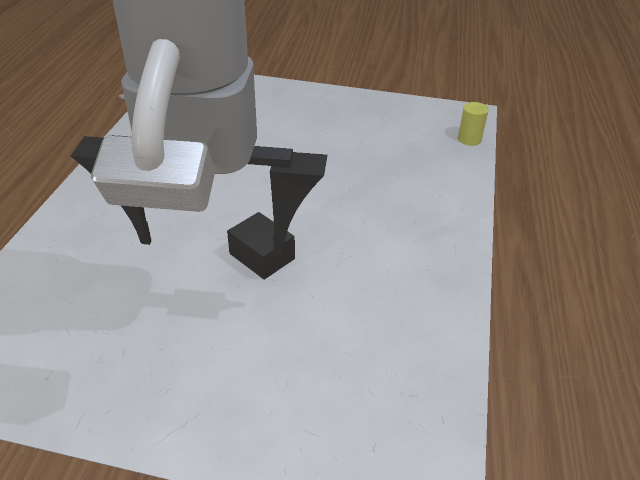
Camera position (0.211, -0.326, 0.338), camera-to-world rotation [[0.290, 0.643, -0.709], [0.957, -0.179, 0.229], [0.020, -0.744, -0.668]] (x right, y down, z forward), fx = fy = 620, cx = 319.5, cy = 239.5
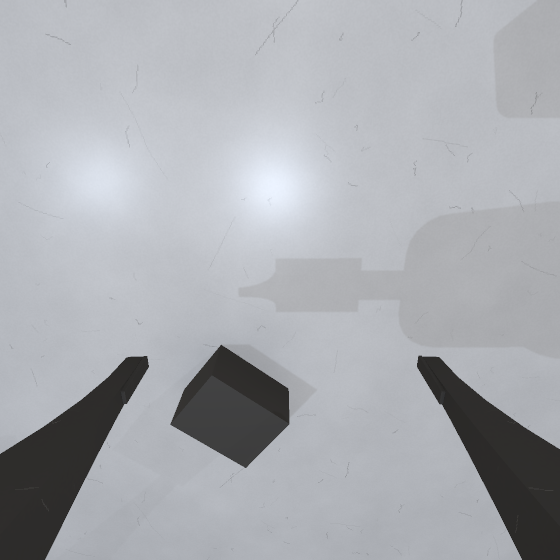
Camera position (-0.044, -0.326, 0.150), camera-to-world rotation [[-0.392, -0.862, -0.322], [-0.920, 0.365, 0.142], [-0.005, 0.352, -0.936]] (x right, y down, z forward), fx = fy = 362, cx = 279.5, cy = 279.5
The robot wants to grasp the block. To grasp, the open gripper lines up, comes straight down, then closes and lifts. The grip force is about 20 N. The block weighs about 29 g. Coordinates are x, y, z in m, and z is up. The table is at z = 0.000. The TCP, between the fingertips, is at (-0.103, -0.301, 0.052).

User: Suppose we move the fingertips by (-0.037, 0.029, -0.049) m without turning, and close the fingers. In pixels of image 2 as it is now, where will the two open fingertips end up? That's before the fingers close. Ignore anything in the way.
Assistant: (170, 384) and (345, 384)

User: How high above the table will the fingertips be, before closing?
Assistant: 0.003 m

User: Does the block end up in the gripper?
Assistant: No.

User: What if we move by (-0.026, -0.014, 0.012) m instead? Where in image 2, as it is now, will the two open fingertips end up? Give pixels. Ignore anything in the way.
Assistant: (218, 435) and (497, 435)

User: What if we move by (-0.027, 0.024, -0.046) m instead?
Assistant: (167, 368) and (348, 368)

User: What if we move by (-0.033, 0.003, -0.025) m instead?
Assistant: (202, 393) and (409, 393)

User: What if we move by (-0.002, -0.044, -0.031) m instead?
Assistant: (279, 280) and (504, 279)

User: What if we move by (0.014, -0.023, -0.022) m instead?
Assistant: (206, 273) and (448, 272)

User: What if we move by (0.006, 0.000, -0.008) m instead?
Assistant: (146, 332) and (402, 332)

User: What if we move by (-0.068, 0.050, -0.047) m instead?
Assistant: (163, 446) and (327, 446)

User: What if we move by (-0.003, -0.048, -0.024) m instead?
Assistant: (289, 287) and (524, 286)
